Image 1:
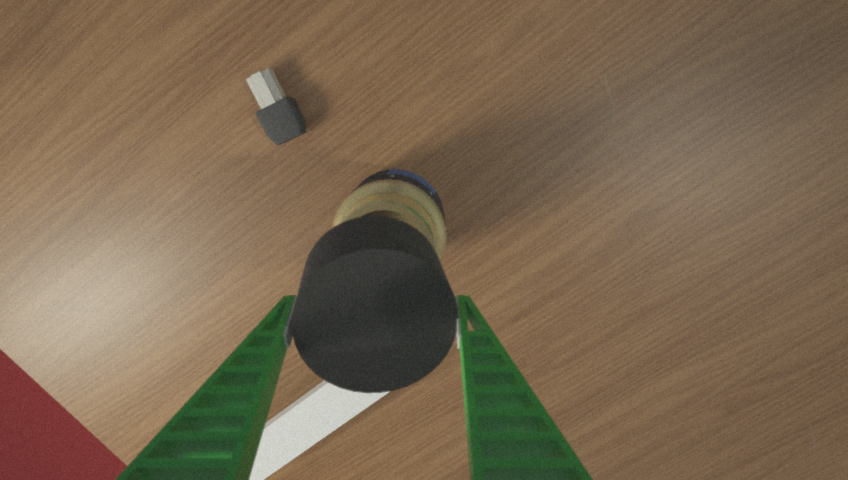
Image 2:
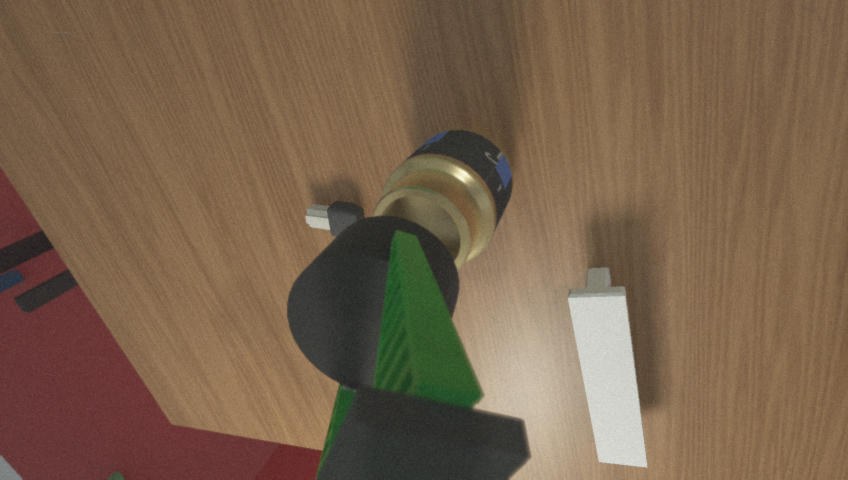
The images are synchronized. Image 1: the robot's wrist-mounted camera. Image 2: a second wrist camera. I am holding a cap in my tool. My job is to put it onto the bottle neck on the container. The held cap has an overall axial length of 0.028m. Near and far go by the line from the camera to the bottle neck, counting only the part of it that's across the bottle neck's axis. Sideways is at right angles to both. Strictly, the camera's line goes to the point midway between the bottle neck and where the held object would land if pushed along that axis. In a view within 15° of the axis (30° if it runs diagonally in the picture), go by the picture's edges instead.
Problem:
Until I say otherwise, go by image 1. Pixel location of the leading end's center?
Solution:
[373, 280]

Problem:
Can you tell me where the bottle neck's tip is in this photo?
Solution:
[384, 251]

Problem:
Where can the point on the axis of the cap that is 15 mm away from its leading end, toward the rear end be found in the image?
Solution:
[375, 302]

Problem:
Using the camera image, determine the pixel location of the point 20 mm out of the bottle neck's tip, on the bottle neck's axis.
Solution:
[378, 268]

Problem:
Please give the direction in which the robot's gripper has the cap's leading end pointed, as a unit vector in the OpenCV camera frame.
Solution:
[-0.14, -0.36, 0.92]

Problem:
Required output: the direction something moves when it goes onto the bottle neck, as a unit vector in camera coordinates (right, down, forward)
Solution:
[0.01, -0.27, 0.96]

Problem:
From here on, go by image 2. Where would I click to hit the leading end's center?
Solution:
[391, 279]

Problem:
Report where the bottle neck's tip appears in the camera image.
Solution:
[418, 236]

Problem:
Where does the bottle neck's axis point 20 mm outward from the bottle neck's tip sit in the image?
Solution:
[398, 263]

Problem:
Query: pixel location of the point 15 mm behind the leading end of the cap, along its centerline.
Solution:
[377, 303]

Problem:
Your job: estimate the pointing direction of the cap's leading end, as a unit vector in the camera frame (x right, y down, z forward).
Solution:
[0.21, -0.40, 0.89]

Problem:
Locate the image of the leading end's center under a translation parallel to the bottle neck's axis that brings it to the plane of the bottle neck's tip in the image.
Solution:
[421, 239]

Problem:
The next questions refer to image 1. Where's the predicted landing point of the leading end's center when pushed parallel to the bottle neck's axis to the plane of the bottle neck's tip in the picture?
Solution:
[382, 254]

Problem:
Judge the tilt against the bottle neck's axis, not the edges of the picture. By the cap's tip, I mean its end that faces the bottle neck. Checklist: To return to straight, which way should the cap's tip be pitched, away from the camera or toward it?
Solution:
The tip should be pitched 2° away from the camera.

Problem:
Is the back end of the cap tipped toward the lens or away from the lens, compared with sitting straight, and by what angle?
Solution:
Away from the lens, 2°

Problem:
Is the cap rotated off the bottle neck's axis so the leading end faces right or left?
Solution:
left

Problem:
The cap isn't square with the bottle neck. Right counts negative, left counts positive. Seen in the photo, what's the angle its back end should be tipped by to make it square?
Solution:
10°

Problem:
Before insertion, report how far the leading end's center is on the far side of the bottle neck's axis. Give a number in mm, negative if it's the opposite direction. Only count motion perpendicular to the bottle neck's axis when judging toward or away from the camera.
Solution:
2

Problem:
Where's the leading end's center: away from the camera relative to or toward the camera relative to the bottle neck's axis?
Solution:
away
